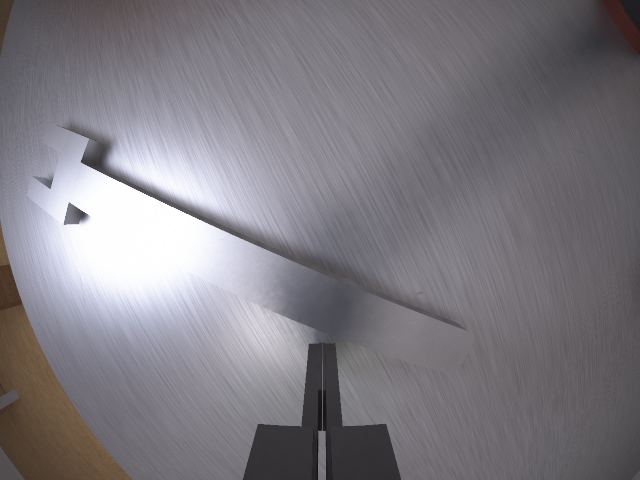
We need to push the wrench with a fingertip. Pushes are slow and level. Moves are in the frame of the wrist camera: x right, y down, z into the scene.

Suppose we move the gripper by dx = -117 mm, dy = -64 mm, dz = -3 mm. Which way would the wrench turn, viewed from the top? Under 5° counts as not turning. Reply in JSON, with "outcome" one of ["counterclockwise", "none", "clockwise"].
{"outcome": "none"}

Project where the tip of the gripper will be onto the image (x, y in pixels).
[93, 218]

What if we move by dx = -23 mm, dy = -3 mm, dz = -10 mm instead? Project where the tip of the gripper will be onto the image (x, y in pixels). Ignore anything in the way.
[265, 364]

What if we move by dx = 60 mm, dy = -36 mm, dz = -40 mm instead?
[512, 293]

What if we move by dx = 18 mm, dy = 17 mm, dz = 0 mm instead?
[361, 392]
